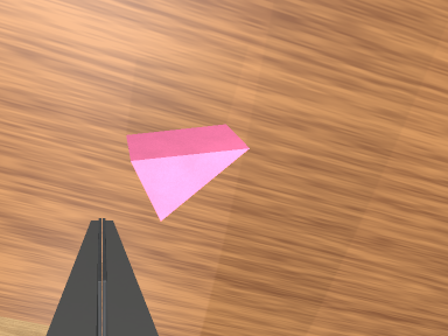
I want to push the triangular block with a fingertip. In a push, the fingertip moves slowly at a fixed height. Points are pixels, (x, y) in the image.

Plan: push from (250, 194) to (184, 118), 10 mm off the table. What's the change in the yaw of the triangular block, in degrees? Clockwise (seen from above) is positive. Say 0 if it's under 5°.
-59
